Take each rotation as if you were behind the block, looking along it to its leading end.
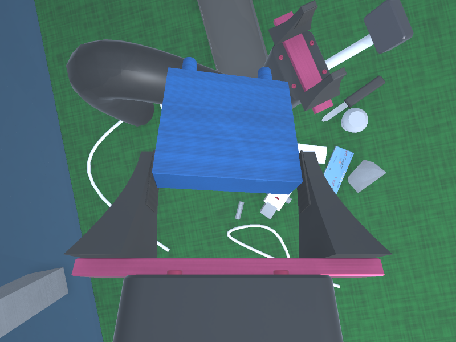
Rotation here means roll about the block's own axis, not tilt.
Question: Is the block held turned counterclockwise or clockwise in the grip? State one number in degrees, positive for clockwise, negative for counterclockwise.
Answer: 9
